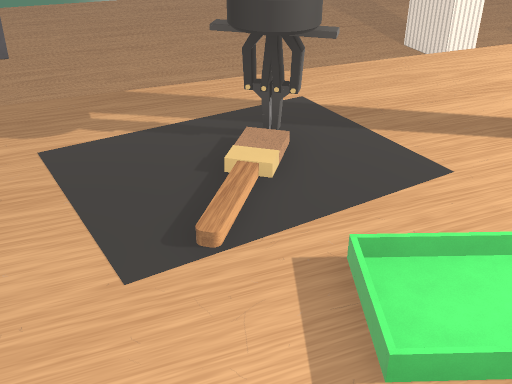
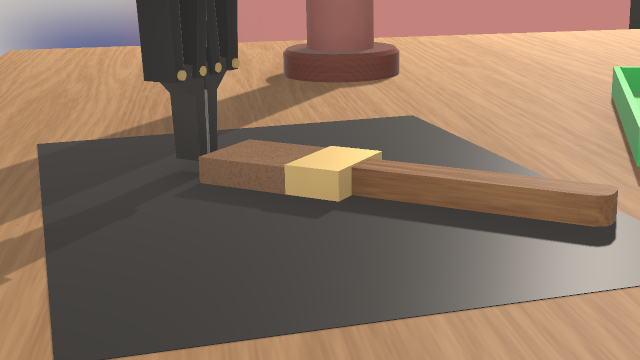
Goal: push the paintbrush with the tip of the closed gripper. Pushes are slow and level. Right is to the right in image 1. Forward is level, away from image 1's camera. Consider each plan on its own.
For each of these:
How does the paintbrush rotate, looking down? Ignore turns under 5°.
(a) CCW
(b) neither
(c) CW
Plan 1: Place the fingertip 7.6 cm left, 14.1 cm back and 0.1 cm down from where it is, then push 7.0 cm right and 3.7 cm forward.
a
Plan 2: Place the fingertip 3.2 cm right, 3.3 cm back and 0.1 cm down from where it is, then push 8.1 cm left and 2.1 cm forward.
a
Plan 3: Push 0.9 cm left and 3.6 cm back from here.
b
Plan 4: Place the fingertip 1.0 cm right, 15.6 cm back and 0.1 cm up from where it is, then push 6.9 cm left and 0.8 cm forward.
c
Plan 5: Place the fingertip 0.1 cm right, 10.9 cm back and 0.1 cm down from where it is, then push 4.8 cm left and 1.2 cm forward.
c
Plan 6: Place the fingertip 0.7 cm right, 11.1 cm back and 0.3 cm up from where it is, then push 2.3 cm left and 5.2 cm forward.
a
